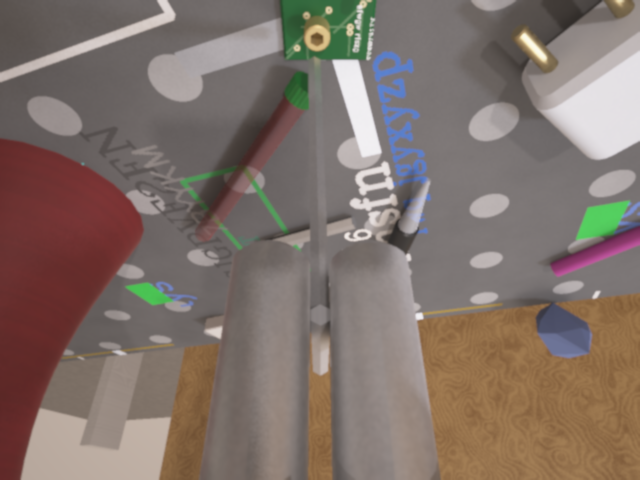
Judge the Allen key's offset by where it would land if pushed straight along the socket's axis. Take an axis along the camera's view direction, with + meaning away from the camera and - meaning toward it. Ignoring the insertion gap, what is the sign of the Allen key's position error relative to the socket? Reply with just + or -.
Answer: +
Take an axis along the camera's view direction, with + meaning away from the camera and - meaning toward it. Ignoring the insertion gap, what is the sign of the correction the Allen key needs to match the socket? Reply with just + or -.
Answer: -
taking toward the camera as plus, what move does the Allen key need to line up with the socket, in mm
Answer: +3.3 mm
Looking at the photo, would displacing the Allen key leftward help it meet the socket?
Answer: No
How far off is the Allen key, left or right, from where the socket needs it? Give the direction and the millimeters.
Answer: 0.6 mm left
